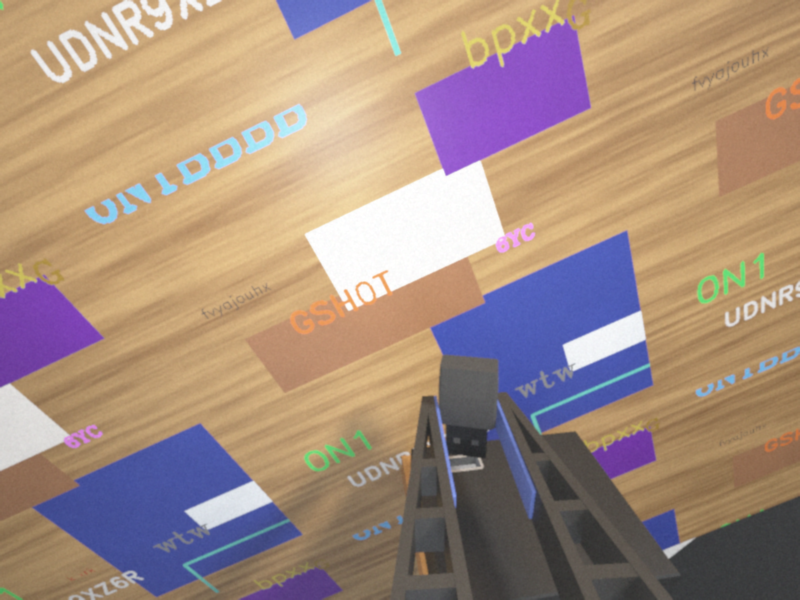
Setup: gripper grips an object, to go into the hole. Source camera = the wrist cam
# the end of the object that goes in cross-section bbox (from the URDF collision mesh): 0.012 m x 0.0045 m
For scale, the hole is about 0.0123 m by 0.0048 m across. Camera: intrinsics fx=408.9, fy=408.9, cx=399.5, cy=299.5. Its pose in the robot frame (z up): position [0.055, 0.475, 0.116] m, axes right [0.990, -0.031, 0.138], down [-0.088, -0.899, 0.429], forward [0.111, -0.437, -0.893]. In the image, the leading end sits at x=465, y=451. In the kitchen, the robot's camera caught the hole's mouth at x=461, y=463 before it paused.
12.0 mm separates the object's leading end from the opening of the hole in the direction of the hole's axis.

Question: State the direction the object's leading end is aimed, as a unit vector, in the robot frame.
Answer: [-0.01, -1.00, 0.05]
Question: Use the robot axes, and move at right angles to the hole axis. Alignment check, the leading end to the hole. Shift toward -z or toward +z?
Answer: -z
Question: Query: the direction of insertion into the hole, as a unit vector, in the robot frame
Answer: [-0.03, -1.00, 0.00]
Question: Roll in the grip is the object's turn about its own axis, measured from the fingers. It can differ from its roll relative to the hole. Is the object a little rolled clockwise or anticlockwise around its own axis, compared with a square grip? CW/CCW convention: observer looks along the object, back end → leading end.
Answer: Clockwise
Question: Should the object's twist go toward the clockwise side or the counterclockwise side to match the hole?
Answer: counterclockwise
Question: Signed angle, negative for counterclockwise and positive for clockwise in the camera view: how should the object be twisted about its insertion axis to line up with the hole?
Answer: -20°
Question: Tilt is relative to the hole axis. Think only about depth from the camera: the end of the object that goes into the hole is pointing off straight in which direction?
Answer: Toward the camera
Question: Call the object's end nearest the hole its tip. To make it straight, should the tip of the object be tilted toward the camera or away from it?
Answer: The tip should be tilted 2° away from the camera.
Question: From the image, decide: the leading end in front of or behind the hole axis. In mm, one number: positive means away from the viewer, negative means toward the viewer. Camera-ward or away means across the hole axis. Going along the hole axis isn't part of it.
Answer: -6.4
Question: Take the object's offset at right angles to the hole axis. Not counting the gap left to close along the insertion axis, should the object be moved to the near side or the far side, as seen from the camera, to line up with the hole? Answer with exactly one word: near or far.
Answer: far
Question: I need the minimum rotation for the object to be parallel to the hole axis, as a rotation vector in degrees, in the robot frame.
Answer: [3, 0, -1]
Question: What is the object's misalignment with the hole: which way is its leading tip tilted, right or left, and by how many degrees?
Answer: Right, 2 degrees
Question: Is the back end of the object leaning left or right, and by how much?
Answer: Left, 2°
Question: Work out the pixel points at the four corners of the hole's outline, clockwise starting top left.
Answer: x=441, y=459, x=476, y=455, x=481, y=466, x=444, y=471
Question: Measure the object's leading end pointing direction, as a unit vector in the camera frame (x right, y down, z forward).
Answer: [0.03, 0.92, 0.40]
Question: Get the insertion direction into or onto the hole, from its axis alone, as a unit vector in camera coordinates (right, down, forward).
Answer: [0.00, 0.90, 0.43]
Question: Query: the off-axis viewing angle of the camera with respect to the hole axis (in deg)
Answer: 43
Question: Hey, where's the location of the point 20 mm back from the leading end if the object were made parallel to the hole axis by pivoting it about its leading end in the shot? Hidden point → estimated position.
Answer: x=470, y=398
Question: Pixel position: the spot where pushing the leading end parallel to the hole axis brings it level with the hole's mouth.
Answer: x=463, y=479
